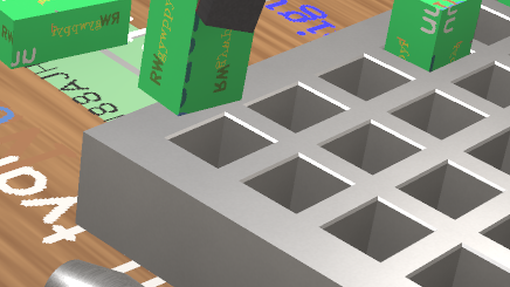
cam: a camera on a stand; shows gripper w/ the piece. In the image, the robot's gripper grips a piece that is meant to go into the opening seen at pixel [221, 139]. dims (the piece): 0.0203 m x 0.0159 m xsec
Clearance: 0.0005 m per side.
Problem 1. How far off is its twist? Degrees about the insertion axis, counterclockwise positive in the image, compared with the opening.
-7

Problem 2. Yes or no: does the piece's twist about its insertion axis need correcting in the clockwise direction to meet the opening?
No

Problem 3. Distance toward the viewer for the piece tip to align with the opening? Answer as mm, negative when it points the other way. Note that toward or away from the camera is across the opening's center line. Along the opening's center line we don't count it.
2.6

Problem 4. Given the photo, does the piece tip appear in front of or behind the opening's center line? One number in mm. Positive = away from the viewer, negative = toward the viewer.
2.6
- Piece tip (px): [189, 93]
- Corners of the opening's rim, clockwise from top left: [167, 137], [225, 113], [274, 140], [217, 166]
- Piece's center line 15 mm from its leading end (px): [199, 38]
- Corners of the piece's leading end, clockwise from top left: [137, 87], [200, 72], [241, 100], [178, 116]
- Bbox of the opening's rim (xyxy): [167, 113, 274, 166]
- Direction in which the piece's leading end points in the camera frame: [-0.16, 0.83, 0.54]
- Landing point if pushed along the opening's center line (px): [185, 129]
